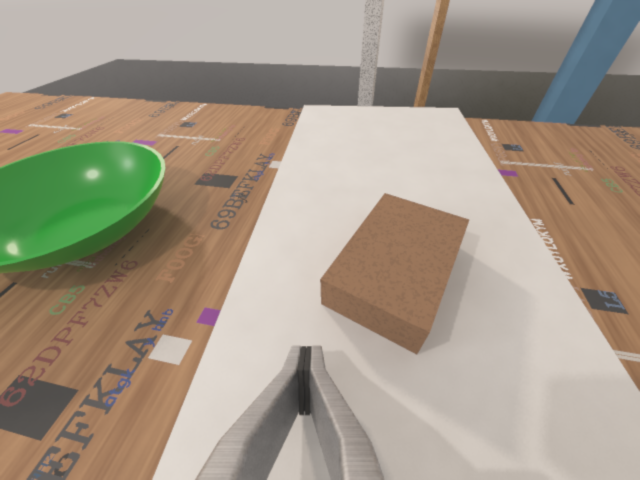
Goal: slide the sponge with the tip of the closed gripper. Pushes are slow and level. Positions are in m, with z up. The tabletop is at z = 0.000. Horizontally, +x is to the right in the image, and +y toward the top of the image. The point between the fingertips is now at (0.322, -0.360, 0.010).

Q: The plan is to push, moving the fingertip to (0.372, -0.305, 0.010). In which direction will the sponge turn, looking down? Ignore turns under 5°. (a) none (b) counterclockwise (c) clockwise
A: a

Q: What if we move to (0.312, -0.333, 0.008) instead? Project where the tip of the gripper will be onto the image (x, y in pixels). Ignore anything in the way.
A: (291, 319)

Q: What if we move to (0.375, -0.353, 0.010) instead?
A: (405, 351)

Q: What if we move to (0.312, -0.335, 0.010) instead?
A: (291, 322)

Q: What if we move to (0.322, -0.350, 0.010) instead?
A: (307, 346)

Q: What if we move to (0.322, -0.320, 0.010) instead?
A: (309, 299)

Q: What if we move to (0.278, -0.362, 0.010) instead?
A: (220, 371)
